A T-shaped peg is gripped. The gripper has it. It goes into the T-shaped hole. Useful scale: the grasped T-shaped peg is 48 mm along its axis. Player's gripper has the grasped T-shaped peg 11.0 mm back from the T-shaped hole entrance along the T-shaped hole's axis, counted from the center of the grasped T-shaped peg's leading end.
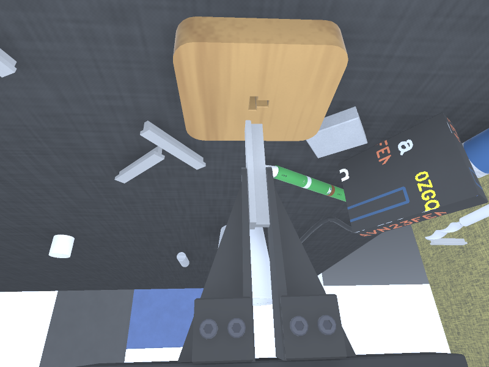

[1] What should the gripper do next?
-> Shift the T-shaped peg 3.1 mm to the right and 2.0 mm toward the viewer. Then slide it straight in.
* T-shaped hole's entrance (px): (258, 103)
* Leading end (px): (253, 126)
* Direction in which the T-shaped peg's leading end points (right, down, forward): [-0.03, -0.88, 0.47]
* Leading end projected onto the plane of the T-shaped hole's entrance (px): (252, 107)
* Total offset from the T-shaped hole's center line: 3.7 mm
